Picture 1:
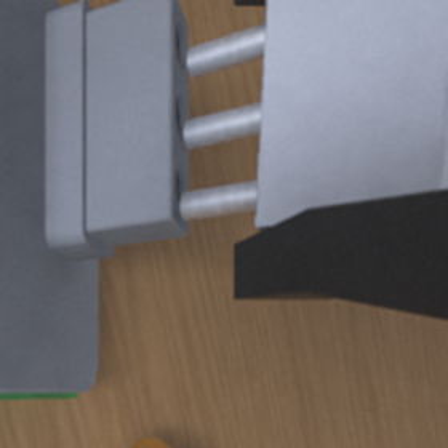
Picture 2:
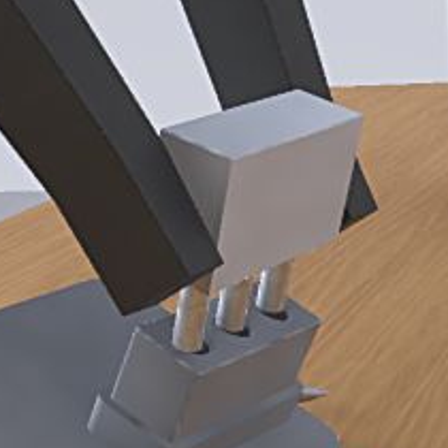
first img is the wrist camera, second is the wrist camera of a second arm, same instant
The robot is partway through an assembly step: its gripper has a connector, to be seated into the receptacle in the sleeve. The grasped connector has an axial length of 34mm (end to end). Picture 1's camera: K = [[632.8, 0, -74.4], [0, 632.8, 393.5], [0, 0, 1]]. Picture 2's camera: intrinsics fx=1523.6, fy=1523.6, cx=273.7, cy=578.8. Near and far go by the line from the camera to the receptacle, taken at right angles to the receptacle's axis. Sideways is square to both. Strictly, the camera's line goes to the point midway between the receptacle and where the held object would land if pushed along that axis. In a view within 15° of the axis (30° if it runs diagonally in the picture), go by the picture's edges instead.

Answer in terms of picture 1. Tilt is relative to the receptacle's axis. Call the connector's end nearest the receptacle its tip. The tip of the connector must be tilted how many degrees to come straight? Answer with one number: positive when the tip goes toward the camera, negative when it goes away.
+11°
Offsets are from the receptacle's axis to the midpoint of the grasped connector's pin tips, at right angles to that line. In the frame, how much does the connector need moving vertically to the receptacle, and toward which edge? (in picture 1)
3.2 mm, toward the top edge
